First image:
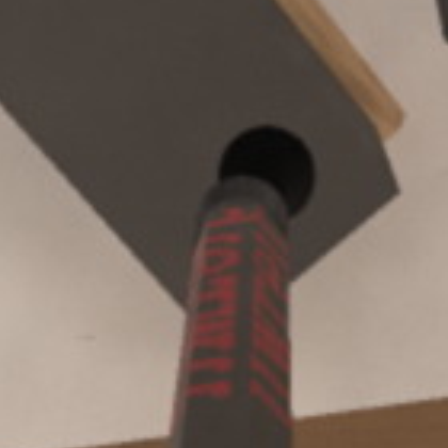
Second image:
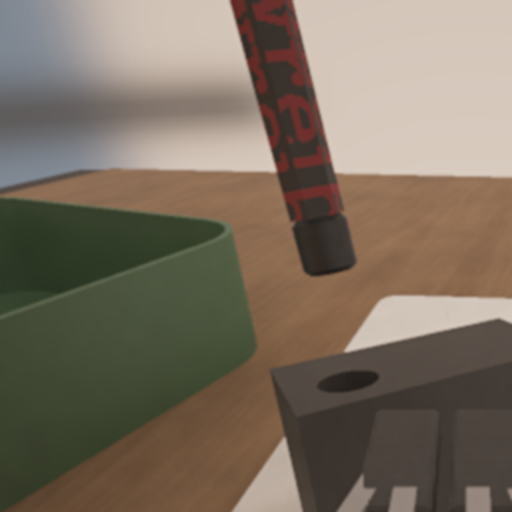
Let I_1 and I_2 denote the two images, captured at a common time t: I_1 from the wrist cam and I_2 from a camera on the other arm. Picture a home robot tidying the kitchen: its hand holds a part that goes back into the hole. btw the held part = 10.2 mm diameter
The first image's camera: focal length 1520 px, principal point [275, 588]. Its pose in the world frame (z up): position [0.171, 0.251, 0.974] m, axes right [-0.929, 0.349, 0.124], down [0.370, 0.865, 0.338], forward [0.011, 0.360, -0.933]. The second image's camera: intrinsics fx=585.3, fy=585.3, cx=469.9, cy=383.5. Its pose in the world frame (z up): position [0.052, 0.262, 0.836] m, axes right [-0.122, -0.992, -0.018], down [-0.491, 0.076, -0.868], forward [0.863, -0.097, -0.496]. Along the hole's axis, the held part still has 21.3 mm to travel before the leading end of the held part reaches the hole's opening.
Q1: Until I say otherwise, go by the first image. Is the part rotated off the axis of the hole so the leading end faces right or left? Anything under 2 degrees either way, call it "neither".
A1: neither
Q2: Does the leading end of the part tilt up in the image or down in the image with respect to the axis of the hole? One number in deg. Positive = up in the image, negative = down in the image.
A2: 5.1
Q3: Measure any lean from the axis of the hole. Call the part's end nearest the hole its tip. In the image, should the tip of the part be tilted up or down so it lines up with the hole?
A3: down
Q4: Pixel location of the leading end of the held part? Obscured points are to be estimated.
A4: [242, 219]
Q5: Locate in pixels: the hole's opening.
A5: [266, 175]
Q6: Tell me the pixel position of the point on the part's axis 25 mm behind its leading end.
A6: [237, 297]
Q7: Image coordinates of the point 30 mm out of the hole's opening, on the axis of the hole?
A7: [265, 230]
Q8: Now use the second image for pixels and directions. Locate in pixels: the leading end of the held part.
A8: [332, 271]
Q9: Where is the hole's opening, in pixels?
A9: [348, 380]
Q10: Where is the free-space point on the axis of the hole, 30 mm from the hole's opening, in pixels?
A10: [320, 226]
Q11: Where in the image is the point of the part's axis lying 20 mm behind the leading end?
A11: [303, 160]
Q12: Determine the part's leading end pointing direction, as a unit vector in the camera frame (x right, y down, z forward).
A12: [0.18, 0.92, 0.34]
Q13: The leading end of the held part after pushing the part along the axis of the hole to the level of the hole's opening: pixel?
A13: [350, 376]
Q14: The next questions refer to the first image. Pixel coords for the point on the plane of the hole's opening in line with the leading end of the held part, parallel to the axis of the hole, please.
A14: [245, 181]
